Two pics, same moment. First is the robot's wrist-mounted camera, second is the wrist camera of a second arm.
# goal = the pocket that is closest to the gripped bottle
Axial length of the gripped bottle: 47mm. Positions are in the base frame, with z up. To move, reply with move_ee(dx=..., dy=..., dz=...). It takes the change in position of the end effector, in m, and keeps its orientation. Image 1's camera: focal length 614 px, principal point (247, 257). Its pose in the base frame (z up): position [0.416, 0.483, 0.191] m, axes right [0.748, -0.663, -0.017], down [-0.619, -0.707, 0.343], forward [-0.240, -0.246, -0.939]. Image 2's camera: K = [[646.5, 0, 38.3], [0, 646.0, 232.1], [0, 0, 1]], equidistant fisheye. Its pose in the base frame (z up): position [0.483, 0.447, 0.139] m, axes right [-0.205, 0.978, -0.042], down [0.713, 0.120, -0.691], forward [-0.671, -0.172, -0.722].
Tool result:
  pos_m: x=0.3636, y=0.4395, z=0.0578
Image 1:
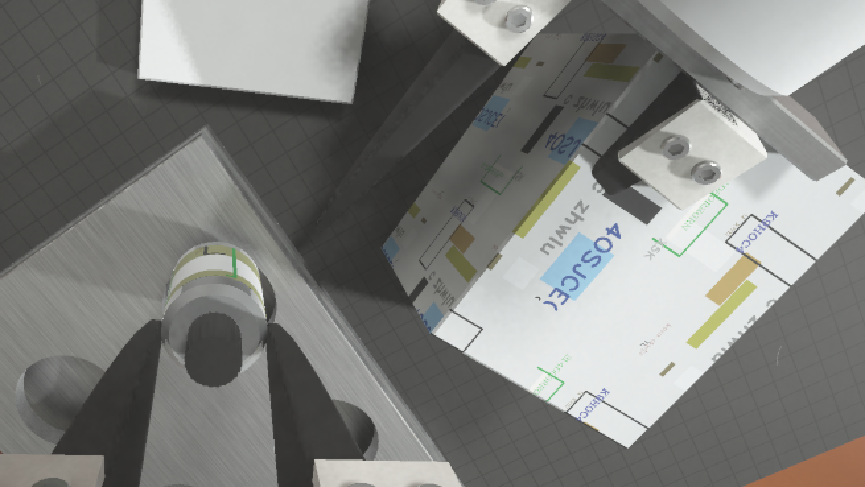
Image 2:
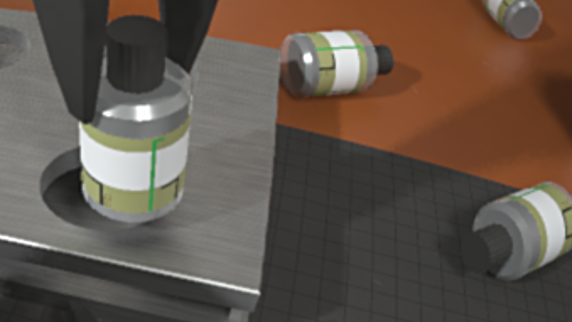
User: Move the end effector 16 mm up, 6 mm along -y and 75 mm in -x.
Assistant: move_ee(dx=-0.0750, dy=-0.0060, dz=0.0160)
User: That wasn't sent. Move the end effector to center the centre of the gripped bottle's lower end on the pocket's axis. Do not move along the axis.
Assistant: move_ee(dx=-0.0065, dy=-0.0081, dz=0.0000)
